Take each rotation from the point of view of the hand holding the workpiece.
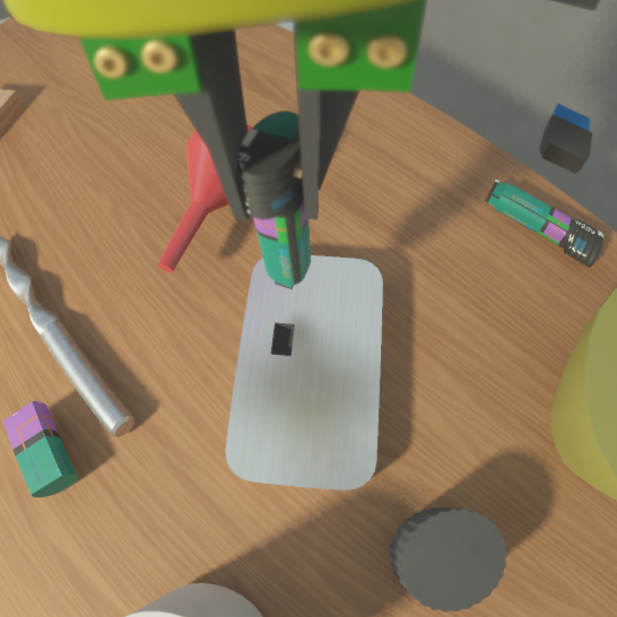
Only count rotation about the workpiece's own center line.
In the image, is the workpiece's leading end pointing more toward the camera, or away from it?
Away
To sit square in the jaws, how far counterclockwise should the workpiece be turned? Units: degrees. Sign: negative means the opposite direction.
19.4
